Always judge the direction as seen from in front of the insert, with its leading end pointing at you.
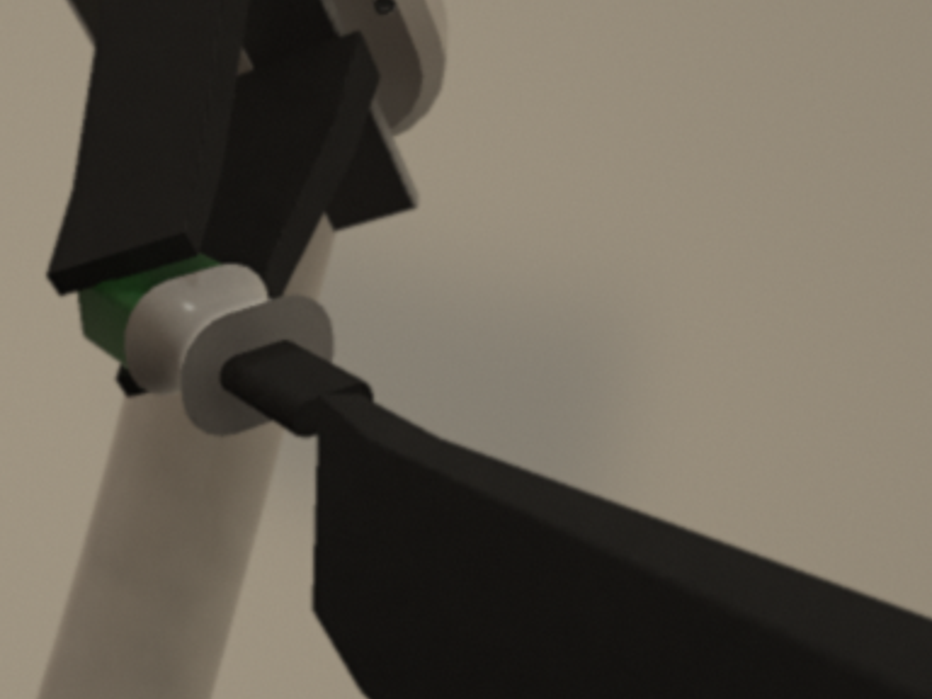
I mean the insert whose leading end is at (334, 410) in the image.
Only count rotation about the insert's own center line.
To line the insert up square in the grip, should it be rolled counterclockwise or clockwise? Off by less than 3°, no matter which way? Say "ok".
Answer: counterclockwise

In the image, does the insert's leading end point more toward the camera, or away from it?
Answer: toward
